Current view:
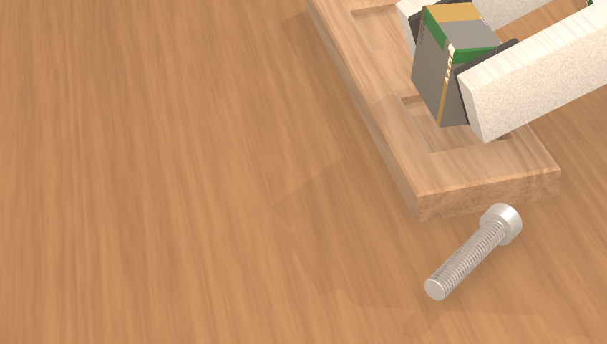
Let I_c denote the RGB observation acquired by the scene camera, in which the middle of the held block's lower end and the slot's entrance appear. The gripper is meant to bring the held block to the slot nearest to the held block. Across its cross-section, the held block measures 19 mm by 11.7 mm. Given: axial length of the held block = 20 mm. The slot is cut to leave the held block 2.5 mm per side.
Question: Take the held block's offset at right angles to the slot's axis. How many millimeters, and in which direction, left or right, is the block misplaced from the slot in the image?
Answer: 0.6 mm, left
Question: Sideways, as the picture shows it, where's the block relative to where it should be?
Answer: Too far left
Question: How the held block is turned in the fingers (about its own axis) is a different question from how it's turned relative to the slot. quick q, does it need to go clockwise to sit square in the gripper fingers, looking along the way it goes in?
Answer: no
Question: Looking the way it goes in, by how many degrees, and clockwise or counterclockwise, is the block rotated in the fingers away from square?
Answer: It's rotated 7° clockwise away from square.
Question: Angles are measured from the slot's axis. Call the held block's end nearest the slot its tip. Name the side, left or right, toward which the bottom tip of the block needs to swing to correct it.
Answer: right
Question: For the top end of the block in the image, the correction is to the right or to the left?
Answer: left
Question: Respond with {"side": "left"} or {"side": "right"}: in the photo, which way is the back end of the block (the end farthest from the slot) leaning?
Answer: {"side": "right"}
